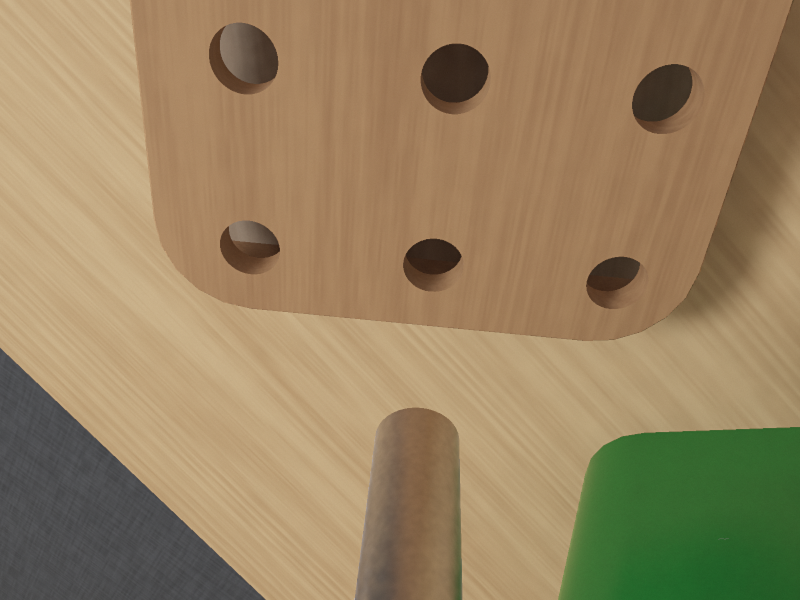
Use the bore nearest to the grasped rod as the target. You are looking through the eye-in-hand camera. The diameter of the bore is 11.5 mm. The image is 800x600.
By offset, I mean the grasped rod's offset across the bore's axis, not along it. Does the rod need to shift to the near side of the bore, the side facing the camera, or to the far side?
far
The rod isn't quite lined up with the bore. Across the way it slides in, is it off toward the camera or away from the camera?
toward
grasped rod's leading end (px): (417, 440)
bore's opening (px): (433, 265)
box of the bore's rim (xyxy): [403, 238, 463, 291]
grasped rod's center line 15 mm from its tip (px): (412, 534)
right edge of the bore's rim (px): (463, 266)
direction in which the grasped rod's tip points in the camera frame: [0.06, -0.52, 0.85]
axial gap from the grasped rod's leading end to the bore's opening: 51 mm
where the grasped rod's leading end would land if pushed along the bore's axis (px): (426, 254)
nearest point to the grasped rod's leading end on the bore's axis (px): (427, 454)
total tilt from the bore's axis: 0°
